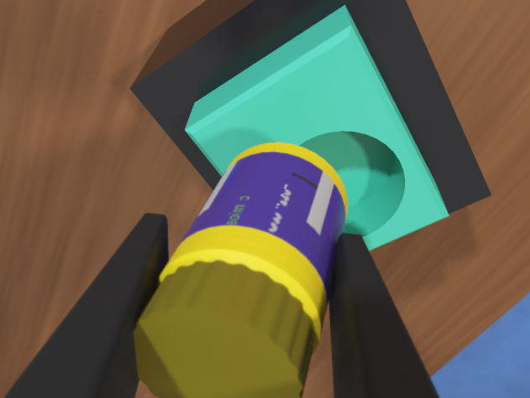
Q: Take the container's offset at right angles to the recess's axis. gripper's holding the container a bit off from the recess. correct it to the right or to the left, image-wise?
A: to the right

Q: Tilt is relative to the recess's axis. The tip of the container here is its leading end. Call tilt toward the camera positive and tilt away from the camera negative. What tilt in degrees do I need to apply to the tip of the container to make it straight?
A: +2°

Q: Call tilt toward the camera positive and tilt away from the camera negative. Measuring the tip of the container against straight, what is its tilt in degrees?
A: -2°

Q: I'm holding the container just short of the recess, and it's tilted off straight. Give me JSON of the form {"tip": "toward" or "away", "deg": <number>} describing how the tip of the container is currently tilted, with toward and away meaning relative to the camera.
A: {"tip": "away", "deg": 2}

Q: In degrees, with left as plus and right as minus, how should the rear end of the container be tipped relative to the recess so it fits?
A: -11°

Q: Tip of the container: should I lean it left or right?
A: Left.

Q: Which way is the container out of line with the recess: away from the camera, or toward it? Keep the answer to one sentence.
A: It is out of line toward the camera.
